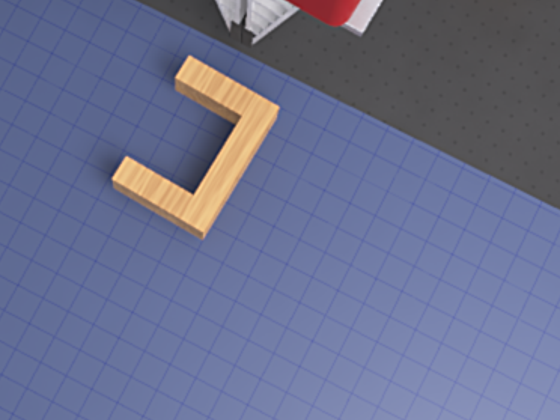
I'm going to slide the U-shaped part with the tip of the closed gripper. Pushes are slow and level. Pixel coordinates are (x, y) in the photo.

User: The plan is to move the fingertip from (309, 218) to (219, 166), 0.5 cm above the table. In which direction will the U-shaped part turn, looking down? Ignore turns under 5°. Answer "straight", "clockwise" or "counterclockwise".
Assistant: straight
